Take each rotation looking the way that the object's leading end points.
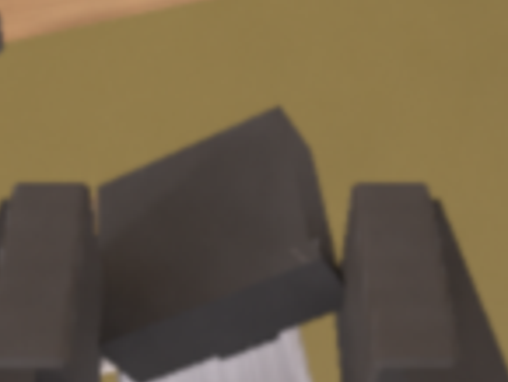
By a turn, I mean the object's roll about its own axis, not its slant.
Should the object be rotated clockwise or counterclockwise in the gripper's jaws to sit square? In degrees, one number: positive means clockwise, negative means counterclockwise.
28
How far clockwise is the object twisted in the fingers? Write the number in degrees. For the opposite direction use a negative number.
-28
